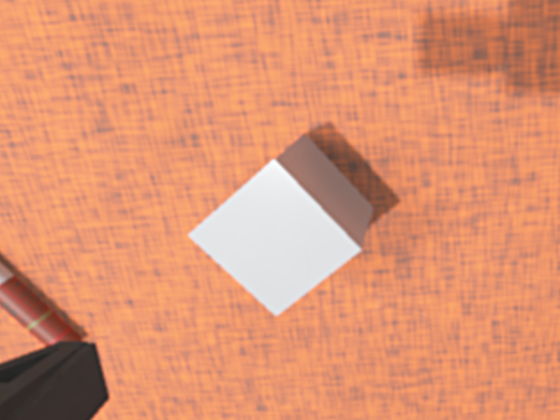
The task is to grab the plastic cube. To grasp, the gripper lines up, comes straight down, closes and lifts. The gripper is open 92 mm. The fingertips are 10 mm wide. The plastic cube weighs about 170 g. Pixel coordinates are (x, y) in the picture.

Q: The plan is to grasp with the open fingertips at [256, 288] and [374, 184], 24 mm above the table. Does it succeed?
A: Yes
